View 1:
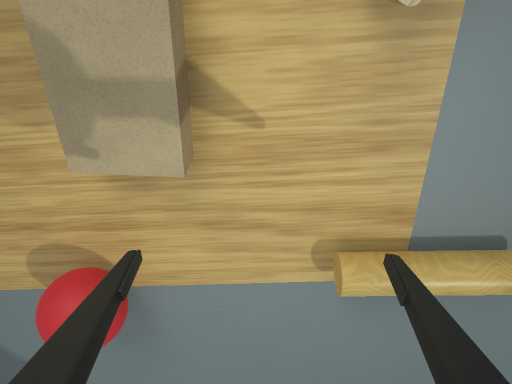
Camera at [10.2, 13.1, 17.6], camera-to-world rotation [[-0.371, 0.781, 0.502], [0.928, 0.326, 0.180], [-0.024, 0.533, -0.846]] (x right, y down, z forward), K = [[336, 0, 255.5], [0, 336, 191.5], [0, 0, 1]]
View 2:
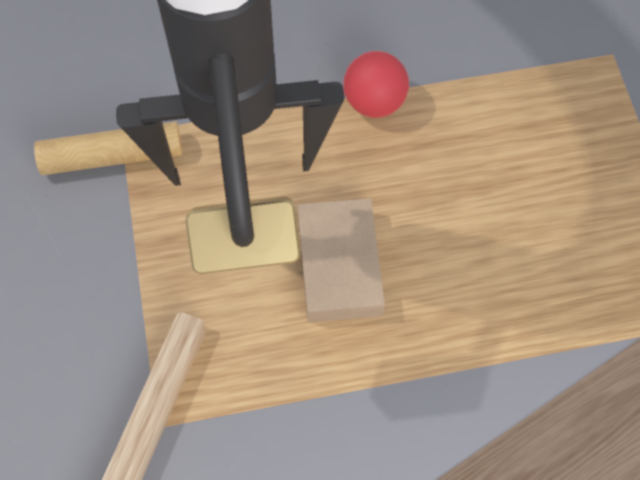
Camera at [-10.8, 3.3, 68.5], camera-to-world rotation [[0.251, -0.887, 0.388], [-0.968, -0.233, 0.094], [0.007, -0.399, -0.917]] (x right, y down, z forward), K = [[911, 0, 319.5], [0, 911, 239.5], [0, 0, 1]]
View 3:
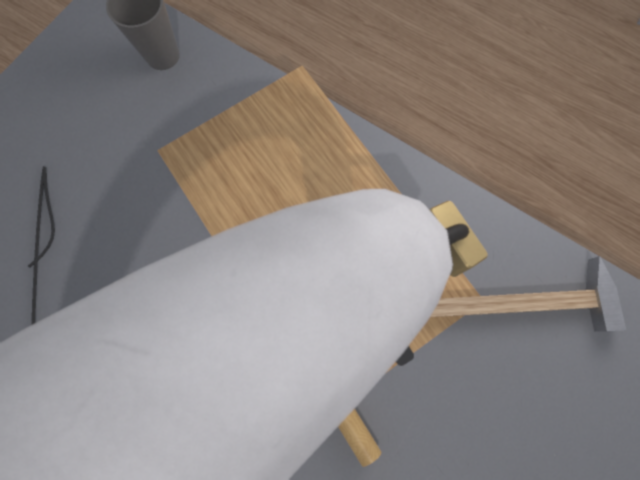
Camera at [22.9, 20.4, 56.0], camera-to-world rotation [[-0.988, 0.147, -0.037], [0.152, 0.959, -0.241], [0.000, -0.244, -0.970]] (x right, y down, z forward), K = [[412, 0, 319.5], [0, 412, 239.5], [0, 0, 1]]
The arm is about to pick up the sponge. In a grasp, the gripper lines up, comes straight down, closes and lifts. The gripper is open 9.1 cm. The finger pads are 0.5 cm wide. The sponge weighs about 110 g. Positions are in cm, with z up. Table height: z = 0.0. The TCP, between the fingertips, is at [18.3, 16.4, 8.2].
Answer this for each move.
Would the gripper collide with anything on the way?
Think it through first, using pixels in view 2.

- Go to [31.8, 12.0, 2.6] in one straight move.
Path of the gripper's tip: [241, 176] to [340, 81]
Height above the table: 8.2 cm to 2.6 cm
After 10.9 cm, a finger hits the ball at [373, 96].
Answer: Yes.
